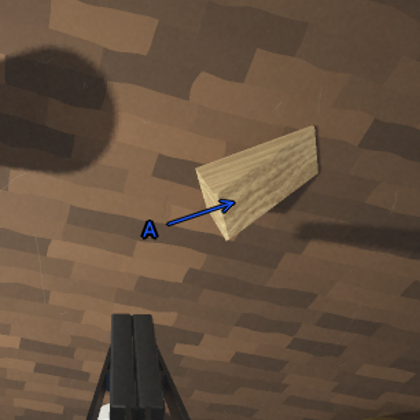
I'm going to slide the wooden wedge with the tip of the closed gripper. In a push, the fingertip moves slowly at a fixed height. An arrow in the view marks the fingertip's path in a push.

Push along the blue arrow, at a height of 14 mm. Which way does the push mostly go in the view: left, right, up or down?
right

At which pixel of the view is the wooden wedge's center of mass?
(247, 183)

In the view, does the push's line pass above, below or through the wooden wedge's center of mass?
Below it

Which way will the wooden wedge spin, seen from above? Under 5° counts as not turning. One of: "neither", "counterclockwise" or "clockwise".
counterclockwise
